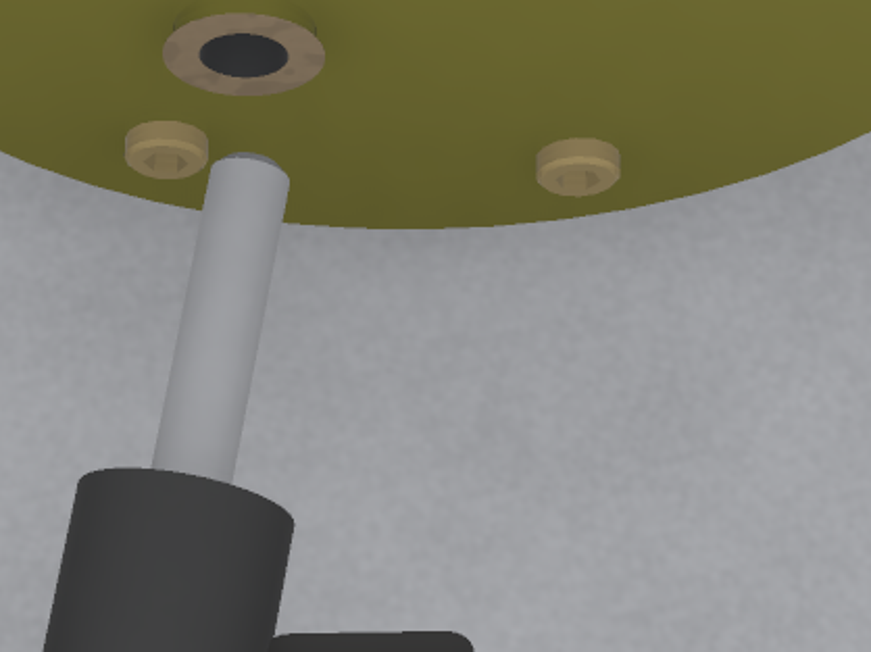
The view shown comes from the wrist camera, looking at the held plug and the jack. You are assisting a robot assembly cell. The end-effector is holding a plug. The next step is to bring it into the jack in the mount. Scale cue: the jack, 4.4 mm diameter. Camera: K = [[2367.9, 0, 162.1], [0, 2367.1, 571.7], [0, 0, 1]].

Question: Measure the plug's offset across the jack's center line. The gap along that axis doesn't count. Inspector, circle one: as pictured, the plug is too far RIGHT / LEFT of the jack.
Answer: Right
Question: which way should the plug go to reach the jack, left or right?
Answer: left
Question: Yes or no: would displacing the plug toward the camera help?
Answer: Yes
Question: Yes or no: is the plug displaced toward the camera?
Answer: No
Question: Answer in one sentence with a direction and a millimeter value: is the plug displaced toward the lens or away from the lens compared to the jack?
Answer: It is displaced 3.3 mm away from the lens.
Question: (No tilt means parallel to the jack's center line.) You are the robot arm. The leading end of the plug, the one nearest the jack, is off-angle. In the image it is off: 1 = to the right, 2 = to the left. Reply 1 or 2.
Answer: 1
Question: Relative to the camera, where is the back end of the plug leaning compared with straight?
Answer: Away from the camera
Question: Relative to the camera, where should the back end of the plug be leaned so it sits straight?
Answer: Toward the camera
